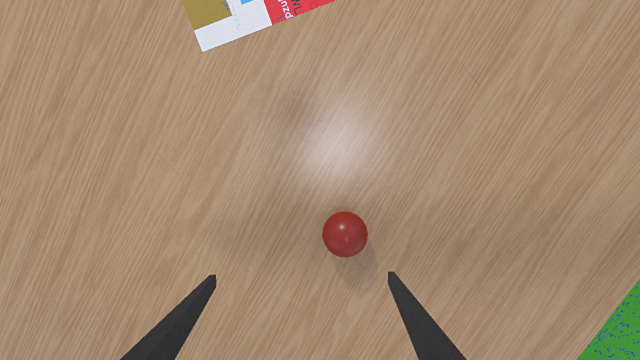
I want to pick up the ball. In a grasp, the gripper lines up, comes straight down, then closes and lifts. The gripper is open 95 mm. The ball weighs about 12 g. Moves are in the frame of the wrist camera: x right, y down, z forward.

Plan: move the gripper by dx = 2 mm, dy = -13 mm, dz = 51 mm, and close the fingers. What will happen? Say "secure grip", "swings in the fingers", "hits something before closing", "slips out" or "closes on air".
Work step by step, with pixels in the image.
Open fingertips: (243, 238) and (374, 235)
Their height above the table: 20 mm
Way in: clear.
The fingers overlap it by 14 mm from their tips.
Width at the pads: 32 mm
Once gripped, the pads press on it about 10° from head-on.
Weight: about 12 g
Center of mass: (344, 234), 1 mm horizontally from the middle of where it's gripped
The pads can hold that.
Answer: secure grip
